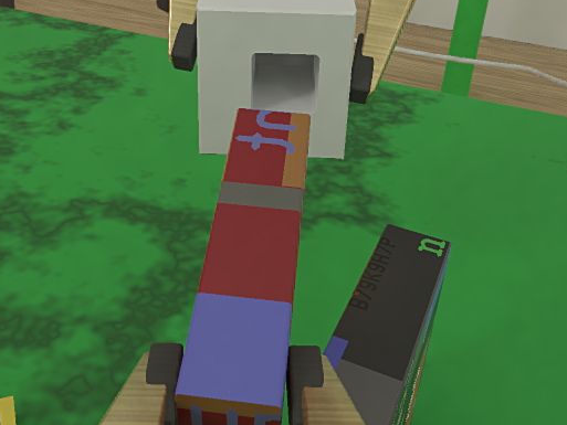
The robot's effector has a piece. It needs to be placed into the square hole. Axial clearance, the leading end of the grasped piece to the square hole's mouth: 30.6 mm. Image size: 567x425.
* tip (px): [272, 138]
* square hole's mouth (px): [284, 84]
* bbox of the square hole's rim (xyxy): [250, 52, 320, 114]
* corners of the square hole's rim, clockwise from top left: [251, 52], [320, 54], [316, 114], [250, 112]
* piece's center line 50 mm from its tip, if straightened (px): [267, 272]

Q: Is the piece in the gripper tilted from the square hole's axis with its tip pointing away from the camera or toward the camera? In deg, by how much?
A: toward, 12°

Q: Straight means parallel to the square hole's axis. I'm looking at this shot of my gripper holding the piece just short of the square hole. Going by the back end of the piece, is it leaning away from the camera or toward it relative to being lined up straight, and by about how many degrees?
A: Away from the camera, 12°

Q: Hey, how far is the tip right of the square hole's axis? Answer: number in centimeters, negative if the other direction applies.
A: -0.3

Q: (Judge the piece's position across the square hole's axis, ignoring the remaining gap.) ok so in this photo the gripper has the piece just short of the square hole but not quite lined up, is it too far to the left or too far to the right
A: too far to the left

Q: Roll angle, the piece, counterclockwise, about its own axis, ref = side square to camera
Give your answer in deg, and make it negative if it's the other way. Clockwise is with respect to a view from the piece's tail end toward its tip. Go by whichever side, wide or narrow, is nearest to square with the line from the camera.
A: 5
